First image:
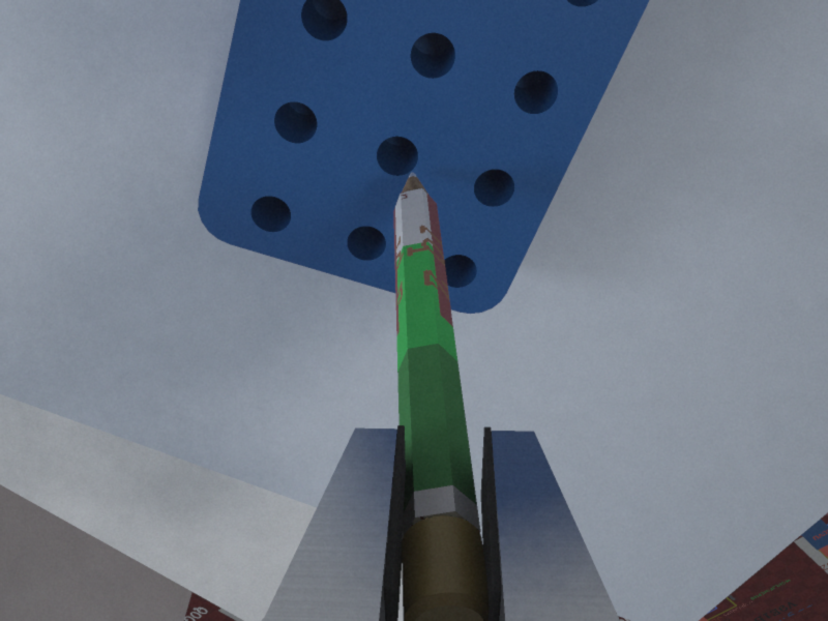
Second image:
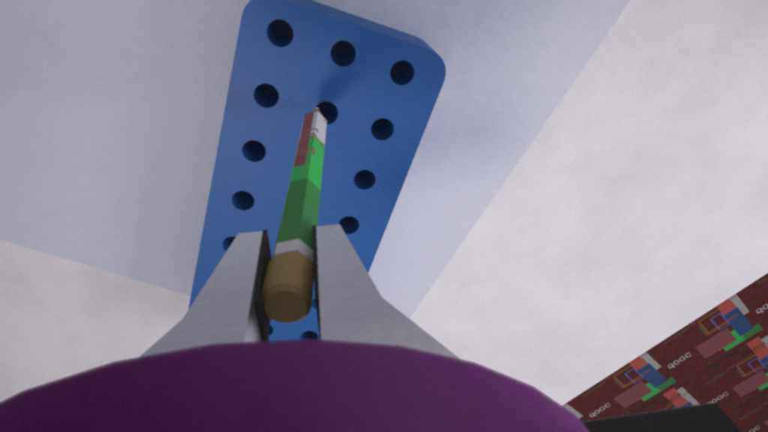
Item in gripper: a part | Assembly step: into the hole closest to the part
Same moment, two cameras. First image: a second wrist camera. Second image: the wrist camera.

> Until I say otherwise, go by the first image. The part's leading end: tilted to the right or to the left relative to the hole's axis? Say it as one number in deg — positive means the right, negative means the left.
-2.2
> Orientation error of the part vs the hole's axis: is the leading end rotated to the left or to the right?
left
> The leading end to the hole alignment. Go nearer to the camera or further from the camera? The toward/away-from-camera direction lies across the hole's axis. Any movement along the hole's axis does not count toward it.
nearer
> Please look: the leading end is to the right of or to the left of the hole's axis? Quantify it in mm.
4.1 mm right
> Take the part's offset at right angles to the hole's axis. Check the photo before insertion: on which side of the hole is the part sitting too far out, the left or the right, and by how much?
The right, 4.1 mm
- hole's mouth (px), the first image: (397, 156)
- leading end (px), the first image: (412, 174)
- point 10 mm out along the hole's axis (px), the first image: (396, 171)
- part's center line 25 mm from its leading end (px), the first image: (415, 216)
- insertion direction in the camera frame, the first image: [0.00, -0.55, 0.84]
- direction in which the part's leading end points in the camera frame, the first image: [-0.04, -0.55, 0.84]
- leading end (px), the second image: (316, 108)
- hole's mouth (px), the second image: (326, 113)
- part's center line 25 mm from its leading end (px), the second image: (313, 127)
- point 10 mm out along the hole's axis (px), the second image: (326, 120)
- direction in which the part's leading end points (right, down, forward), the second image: [-0.06, -0.50, 0.86]
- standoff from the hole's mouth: 3.4 mm
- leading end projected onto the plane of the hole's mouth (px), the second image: (316, 105)
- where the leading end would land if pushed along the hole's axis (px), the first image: (412, 168)
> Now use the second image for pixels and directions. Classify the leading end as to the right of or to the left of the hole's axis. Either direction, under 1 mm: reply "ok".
left
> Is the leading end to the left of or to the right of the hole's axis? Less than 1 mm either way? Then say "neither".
left
